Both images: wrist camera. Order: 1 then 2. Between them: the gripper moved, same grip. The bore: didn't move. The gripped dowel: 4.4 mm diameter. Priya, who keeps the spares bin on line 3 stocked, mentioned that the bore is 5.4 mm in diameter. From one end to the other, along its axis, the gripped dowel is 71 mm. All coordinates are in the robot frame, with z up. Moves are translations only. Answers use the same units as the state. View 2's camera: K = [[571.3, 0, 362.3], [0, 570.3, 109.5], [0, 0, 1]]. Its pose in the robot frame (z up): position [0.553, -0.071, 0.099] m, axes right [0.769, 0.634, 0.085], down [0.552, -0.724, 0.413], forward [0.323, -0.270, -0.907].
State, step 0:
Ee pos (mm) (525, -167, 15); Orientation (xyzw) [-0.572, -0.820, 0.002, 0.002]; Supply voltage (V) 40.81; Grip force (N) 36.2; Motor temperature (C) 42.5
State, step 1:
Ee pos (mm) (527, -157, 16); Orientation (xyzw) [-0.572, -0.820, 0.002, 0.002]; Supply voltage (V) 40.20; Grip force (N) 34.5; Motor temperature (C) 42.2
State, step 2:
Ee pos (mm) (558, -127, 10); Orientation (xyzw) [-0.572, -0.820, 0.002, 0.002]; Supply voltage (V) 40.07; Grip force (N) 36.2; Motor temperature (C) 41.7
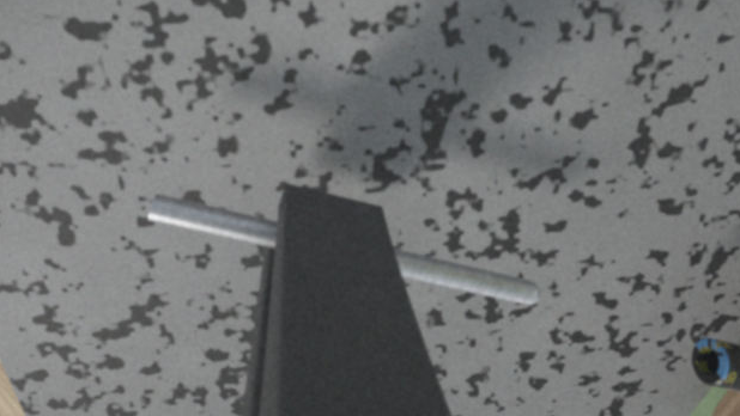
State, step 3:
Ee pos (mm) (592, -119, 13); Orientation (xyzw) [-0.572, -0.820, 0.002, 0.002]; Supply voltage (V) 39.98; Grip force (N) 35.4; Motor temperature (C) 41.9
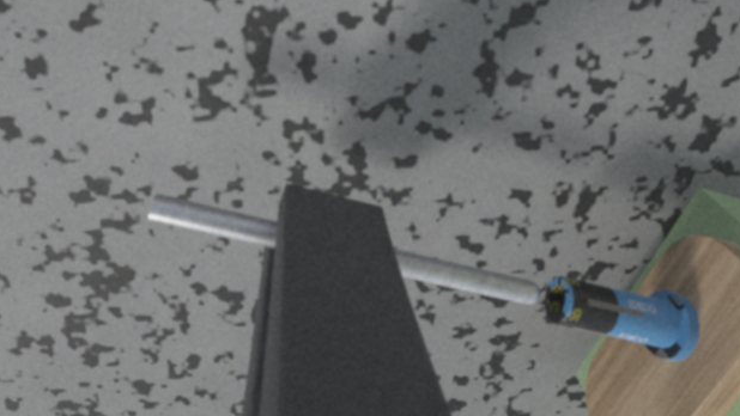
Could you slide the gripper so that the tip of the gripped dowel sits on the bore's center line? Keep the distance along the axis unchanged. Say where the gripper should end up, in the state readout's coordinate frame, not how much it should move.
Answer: (592, -119, 13)
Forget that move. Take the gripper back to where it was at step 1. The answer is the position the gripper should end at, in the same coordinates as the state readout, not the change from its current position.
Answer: (527, -157, 16)
